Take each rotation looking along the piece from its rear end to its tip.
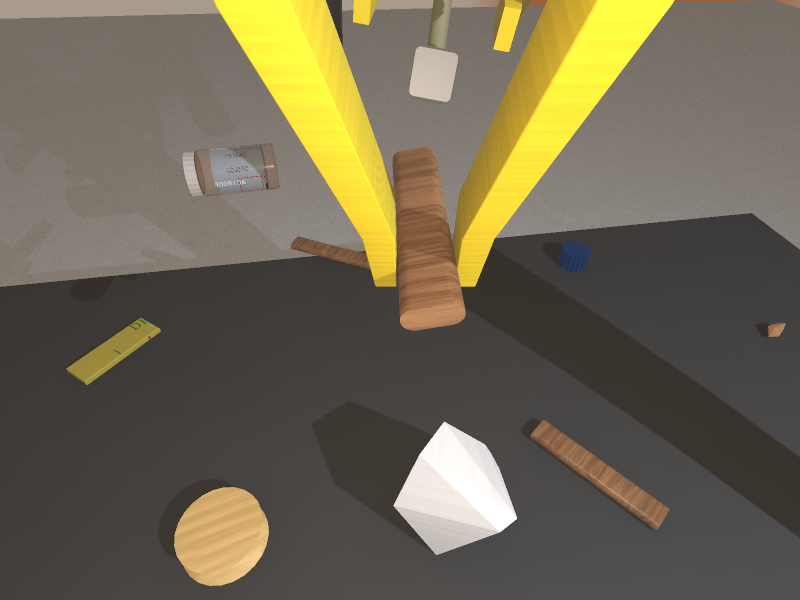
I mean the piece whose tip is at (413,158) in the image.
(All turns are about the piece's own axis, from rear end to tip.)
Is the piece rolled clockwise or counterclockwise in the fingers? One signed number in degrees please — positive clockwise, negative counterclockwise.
-10
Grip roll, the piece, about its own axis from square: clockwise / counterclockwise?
Counterclockwise
